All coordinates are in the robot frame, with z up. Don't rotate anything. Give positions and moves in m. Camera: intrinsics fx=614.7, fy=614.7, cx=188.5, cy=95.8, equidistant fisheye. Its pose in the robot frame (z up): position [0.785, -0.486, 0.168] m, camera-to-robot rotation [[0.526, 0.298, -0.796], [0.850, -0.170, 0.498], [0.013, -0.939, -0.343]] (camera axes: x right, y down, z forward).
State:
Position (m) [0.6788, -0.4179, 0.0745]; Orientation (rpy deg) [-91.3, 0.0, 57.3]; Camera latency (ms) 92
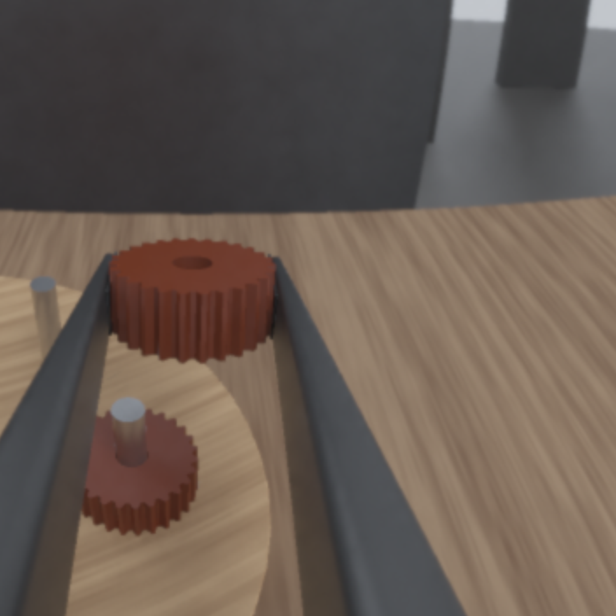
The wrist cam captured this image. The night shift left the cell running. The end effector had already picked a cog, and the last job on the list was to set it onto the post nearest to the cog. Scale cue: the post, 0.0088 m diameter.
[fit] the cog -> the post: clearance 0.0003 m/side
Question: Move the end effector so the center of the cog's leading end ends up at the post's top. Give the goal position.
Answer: [0.6724, -0.4328, 0.0459]

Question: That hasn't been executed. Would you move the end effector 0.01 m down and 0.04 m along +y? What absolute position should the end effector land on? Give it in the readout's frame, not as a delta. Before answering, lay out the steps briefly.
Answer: Now at [0.6788, -0.4179, 0.0745]
Move by [0.0000, 0.0400, -0.0100]
x: 0.6788 + 0.0000 = 0.6788
y: -0.4179 + 0.0400 = -0.3779
z: 0.0745 - 0.0100 = 0.0645
=> [0.6788, -0.3779, 0.0645]
